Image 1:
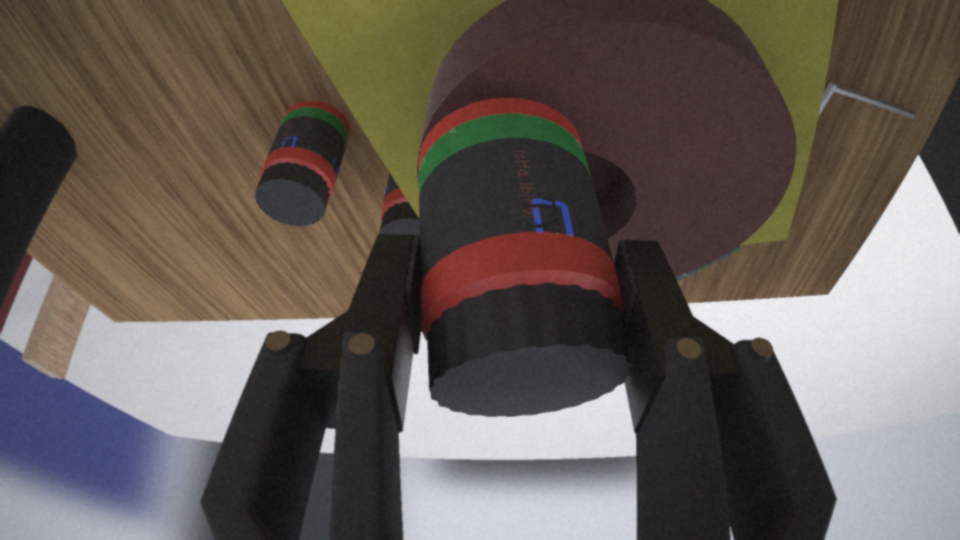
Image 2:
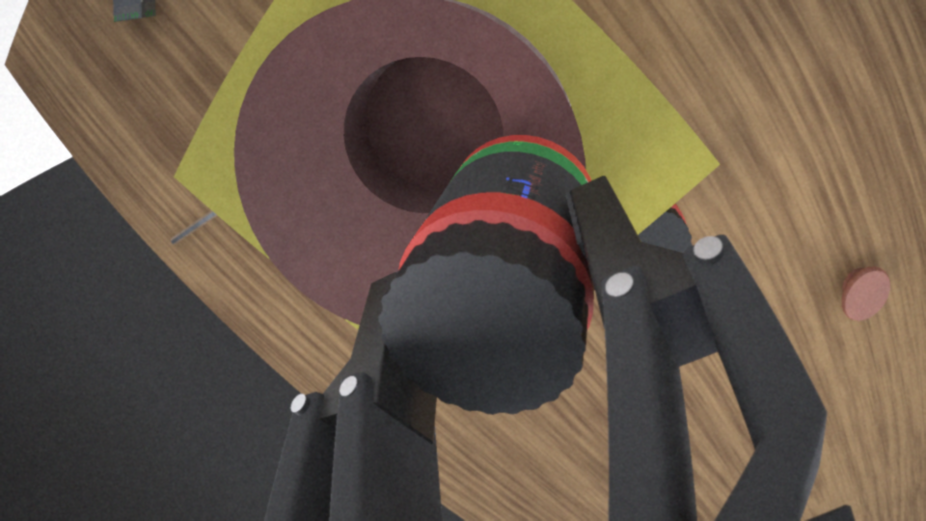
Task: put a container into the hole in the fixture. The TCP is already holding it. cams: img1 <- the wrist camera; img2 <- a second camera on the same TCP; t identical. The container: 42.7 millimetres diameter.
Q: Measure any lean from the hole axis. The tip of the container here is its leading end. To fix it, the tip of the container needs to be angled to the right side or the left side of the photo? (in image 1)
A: It needs to be angled to the right side.

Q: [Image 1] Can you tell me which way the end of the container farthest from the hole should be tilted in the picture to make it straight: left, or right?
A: Left

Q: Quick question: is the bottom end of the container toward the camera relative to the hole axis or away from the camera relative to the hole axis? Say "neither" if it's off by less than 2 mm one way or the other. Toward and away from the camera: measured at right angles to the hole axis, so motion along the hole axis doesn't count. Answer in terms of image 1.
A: Toward

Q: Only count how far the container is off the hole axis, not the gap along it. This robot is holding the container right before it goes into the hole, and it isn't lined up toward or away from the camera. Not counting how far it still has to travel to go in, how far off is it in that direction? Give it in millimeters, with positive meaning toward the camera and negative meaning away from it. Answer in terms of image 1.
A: +32 mm

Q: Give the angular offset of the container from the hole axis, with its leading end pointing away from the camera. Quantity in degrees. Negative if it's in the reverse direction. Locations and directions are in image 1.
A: -1

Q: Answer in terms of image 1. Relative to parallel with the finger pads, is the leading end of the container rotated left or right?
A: Left

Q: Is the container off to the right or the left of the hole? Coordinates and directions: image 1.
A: It's off to the left.

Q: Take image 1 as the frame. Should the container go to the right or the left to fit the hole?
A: It should go to the right.
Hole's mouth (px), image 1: [558, 206]
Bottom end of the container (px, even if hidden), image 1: [500, 156]
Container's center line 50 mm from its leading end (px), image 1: [523, 326]
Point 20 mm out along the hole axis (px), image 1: [561, 257]
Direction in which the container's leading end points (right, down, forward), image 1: [-0.08, -0.85, 0.52]
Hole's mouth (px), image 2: [421, 138]
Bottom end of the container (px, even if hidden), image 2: [524, 202]
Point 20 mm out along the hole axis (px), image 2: [405, 157]
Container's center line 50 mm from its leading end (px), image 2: [492, 302]
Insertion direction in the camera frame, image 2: [0.13, -0.50, 0.86]
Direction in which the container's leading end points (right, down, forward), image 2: [0.23, -0.54, 0.81]
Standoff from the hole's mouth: 0.9 cm
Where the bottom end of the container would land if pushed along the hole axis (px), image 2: [525, 191]
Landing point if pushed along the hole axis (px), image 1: [500, 133]

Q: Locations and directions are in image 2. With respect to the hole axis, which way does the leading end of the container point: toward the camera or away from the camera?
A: Toward
